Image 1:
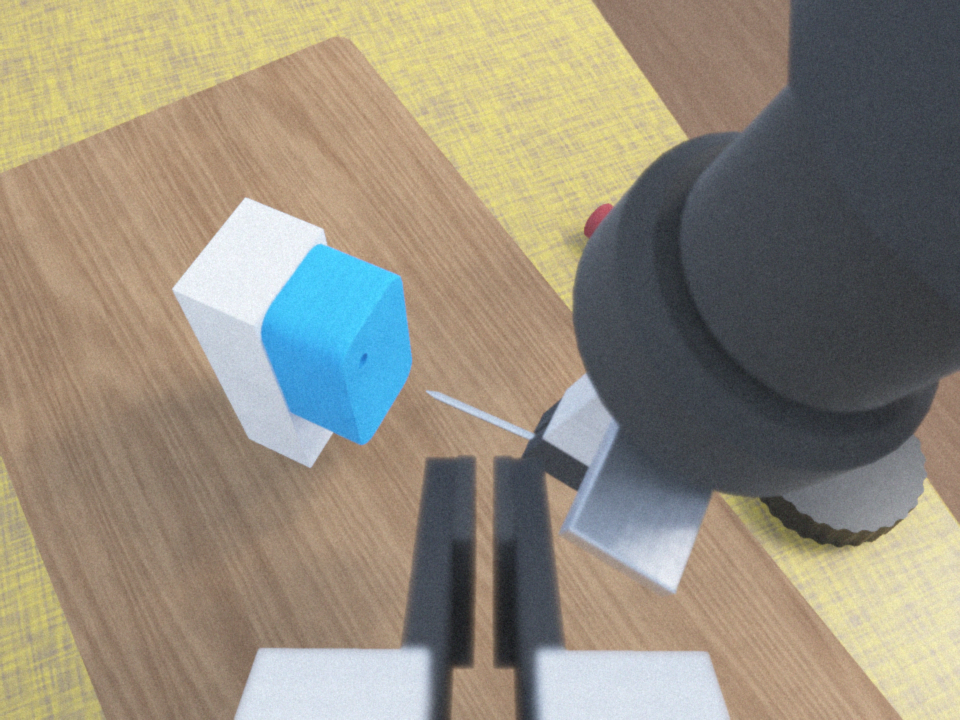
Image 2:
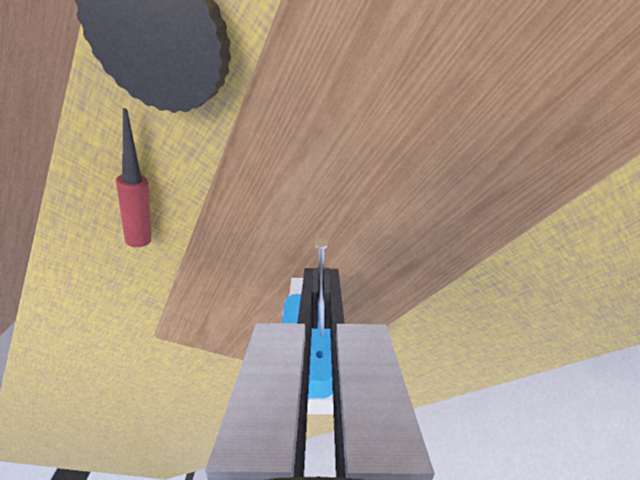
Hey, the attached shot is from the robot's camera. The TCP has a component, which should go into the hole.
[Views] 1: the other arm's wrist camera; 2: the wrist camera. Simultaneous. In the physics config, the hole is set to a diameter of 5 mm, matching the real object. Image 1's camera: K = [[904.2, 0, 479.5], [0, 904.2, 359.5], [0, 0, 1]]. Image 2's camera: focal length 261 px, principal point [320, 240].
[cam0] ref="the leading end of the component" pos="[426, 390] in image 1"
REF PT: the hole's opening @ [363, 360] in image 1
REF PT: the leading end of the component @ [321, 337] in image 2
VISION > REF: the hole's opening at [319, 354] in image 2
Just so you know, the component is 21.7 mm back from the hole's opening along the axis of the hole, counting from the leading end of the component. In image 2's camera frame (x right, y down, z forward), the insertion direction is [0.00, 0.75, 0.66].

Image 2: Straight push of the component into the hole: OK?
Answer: Yes. It's lined up and straight, so guide it straight in.
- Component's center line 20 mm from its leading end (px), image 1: [488, 418]
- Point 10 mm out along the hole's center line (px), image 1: [392, 373]
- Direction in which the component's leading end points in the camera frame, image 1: [-0.90, -0.38, 0.22]
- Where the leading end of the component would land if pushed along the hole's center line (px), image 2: [321, 355]
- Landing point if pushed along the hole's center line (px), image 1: [361, 362]
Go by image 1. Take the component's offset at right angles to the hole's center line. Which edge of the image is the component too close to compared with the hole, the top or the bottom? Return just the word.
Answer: bottom
